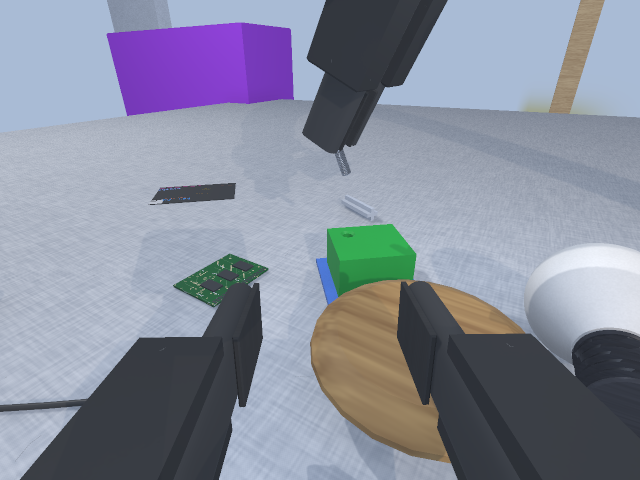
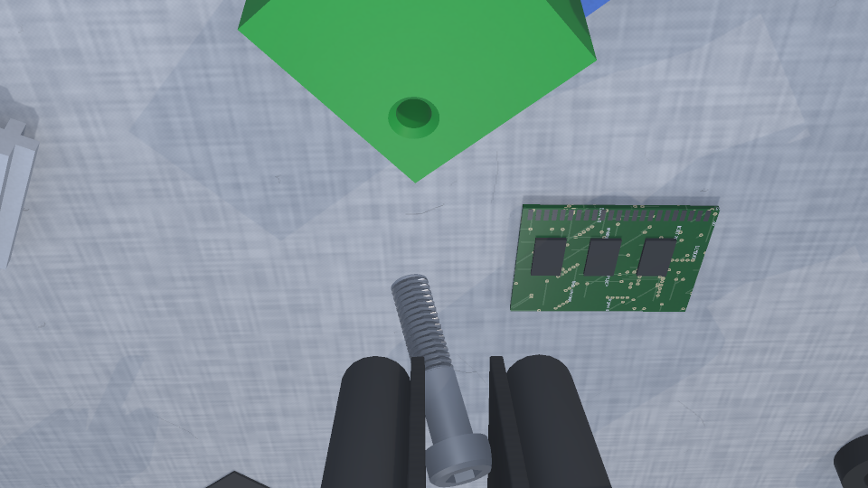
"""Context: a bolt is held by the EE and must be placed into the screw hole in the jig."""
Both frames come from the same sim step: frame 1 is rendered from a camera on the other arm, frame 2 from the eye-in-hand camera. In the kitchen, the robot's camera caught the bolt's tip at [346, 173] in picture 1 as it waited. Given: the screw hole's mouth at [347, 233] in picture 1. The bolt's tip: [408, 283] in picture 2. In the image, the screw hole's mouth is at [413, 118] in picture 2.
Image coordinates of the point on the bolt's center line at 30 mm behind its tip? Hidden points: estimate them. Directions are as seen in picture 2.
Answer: [462, 470]

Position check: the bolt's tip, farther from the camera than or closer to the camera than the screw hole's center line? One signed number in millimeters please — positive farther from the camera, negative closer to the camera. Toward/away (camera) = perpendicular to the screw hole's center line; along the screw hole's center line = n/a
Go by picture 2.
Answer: +2.6

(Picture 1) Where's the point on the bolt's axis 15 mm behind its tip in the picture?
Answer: [338, 150]

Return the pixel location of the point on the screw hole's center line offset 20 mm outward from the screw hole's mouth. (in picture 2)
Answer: [413, 189]

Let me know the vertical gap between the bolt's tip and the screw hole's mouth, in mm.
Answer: 39.1 mm

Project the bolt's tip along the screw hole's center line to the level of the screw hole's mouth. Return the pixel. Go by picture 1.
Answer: [344, 232]

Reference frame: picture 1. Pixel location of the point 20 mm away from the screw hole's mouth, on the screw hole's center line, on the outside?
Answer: [348, 205]

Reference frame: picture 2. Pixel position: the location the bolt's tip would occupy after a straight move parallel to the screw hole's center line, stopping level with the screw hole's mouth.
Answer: [410, 129]

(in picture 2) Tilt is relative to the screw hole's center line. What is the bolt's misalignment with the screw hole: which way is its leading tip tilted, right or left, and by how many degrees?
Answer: Left, 14.4 degrees

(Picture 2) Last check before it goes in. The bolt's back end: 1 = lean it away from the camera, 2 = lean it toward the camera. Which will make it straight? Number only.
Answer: 2

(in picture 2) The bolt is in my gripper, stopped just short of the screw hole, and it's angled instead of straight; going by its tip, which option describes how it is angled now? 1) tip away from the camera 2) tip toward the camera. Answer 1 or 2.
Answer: 2

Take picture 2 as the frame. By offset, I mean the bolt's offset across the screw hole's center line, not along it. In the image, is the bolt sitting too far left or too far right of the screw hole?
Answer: Left

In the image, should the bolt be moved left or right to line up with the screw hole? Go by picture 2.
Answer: Right

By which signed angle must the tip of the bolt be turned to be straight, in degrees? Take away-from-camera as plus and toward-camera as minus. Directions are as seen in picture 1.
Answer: -6.0°

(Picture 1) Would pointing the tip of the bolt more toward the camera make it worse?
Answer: No
